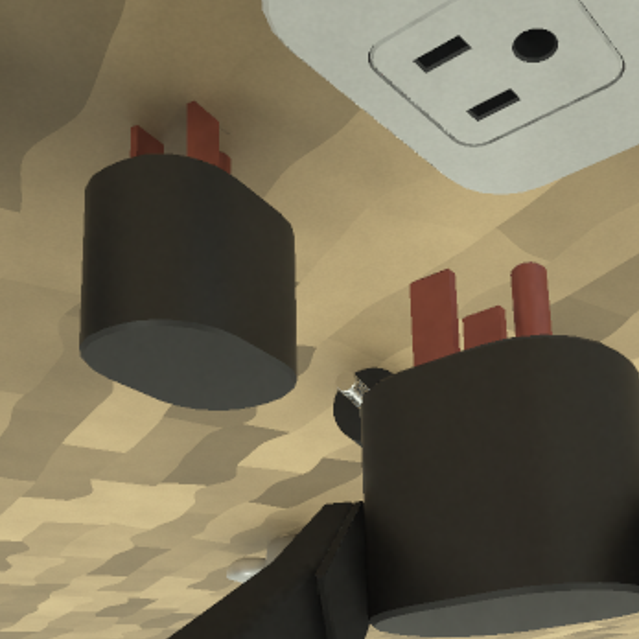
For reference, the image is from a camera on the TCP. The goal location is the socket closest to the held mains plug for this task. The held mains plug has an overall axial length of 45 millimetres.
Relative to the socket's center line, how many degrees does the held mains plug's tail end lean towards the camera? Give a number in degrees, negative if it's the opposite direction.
0
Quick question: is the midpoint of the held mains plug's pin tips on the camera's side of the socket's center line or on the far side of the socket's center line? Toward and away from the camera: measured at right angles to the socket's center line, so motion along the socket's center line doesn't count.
far side
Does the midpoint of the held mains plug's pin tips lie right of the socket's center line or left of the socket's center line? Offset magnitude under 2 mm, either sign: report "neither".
left
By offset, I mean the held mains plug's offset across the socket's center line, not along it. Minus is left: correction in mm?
3 mm
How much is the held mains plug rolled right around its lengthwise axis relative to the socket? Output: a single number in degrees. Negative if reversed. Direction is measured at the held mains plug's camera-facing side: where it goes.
+2
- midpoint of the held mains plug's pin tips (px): (490, 283)
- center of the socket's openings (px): (499, 65)
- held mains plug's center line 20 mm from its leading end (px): (500, 422)
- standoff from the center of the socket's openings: 31 mm
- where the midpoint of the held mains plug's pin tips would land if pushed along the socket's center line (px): (475, 84)
